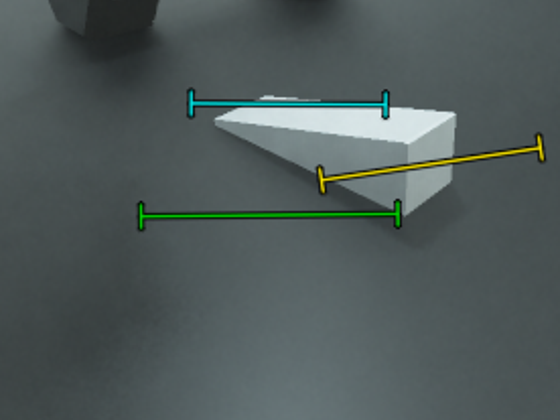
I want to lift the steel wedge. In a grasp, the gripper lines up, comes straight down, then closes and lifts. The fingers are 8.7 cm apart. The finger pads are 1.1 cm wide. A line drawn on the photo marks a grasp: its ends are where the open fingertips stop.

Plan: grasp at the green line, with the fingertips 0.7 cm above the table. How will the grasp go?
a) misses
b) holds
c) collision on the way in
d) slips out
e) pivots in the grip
a
